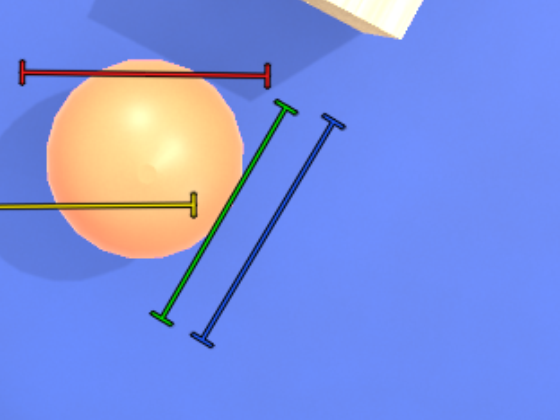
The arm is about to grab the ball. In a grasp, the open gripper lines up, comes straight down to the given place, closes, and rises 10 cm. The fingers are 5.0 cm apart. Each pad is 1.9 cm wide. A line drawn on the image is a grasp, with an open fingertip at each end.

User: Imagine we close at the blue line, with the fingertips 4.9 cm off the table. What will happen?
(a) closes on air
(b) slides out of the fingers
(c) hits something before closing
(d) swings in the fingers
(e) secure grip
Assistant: a
